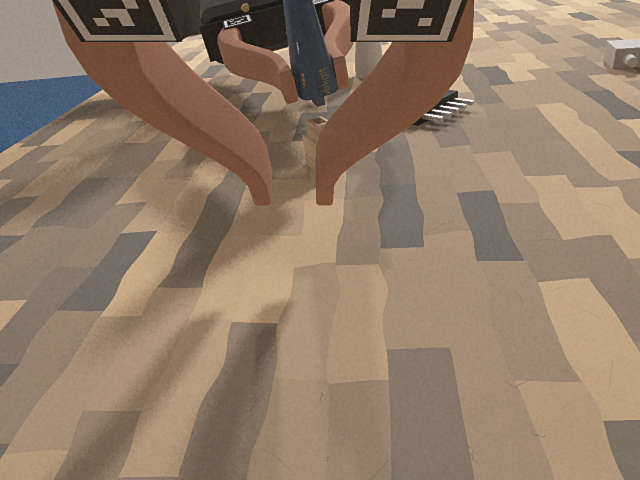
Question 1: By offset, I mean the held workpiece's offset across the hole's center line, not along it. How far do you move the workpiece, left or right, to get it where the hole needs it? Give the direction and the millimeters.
1 mm left
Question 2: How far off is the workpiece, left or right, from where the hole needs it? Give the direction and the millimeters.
1 mm right
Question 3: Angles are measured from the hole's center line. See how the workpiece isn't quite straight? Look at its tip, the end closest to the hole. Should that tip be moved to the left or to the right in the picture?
Left
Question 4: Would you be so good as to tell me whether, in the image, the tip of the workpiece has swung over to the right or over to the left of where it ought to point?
It has swung 5° over to the right.
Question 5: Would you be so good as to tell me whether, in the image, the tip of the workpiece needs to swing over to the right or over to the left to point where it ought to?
It needs to swing 5° over to the left.
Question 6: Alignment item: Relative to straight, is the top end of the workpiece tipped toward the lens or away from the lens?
The top end is tipped 6° toward the lens.
